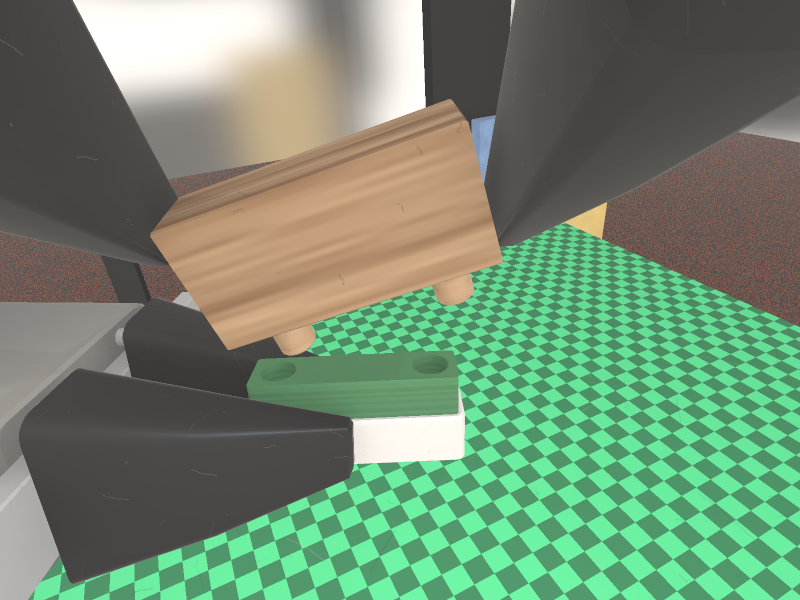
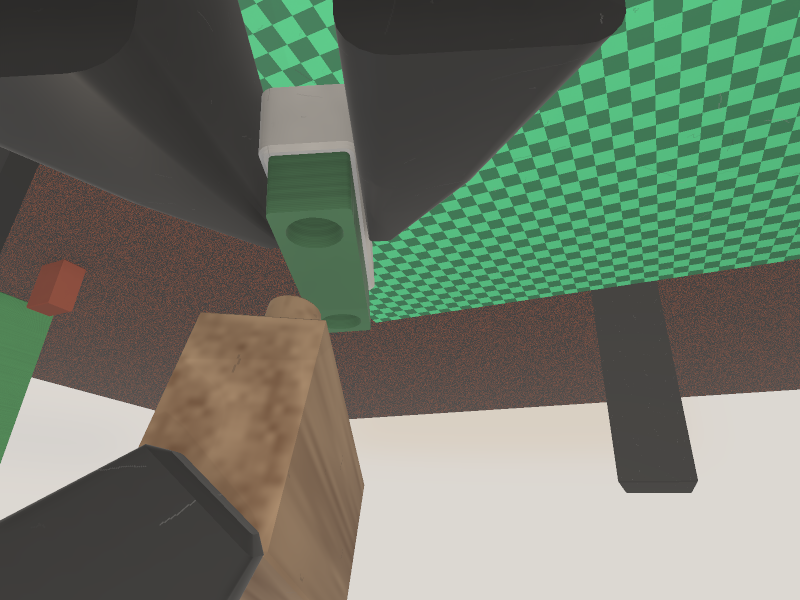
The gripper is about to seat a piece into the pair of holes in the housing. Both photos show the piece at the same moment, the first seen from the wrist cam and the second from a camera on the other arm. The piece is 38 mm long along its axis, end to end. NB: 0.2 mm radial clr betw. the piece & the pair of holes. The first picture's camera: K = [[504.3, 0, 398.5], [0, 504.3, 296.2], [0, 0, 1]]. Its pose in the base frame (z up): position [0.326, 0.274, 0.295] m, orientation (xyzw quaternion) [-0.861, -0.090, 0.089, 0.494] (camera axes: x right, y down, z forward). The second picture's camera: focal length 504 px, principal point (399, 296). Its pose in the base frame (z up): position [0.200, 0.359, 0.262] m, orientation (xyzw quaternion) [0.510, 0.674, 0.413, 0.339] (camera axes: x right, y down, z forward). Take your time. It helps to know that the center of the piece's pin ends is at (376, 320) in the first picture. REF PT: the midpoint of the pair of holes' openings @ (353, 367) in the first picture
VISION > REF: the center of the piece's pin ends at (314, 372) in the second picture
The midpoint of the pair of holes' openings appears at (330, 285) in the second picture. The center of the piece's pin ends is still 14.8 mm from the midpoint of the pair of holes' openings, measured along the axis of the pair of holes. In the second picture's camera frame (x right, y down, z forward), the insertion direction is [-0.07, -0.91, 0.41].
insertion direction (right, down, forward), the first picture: [0.05, 0.91, 0.40]
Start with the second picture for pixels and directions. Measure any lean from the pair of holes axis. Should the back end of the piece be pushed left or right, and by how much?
Right, 12°
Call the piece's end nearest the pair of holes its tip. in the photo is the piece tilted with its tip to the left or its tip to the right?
right
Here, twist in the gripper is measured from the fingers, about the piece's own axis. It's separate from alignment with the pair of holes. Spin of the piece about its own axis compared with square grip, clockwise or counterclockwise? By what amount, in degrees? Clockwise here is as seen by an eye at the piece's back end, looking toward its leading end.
1 deg counterclockwise
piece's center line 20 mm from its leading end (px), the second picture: (288, 475)
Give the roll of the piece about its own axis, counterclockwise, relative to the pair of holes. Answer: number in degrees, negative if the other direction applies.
+2
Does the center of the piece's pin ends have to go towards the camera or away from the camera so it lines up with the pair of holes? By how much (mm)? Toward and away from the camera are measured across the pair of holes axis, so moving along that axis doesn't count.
7.2 mm towards
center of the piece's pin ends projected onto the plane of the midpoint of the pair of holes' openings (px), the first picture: (380, 375)
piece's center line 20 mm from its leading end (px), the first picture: (343, 246)
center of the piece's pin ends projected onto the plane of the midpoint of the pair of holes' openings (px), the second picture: (314, 301)
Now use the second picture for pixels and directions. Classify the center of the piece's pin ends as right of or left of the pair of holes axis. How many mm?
3.2 mm left
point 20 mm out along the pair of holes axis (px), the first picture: (346, 293)
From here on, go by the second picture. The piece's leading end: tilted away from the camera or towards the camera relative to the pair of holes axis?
away
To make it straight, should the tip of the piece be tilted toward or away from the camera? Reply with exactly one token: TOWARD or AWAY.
TOWARD
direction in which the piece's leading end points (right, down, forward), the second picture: [0.11, -0.76, 0.64]
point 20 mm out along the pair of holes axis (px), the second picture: (332, 388)
